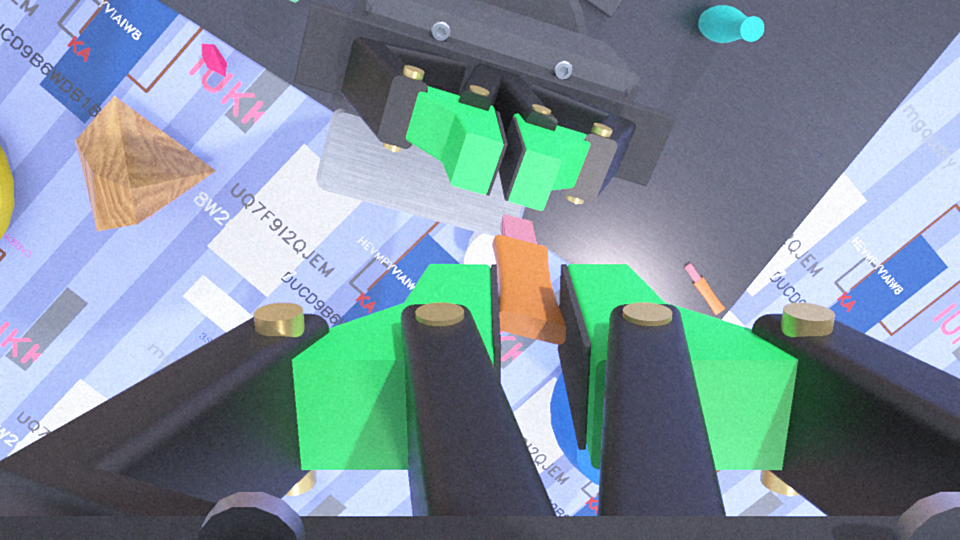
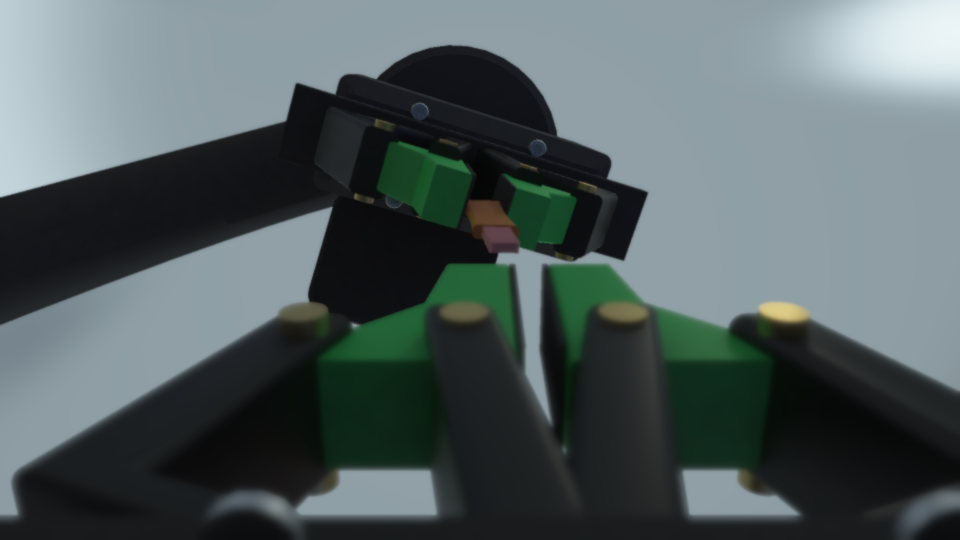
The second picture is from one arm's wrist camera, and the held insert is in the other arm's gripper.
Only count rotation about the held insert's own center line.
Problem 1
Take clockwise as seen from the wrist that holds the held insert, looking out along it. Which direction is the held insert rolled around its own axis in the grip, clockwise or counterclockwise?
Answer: Clockwise
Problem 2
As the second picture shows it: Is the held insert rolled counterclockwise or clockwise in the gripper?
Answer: Counterclockwise
